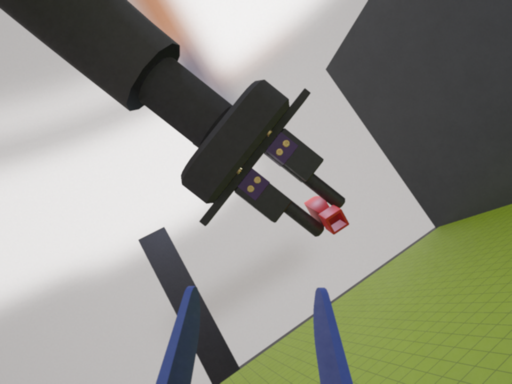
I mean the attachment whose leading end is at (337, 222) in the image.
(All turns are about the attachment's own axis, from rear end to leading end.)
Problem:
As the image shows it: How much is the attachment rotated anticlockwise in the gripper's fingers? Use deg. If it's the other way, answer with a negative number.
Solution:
-19
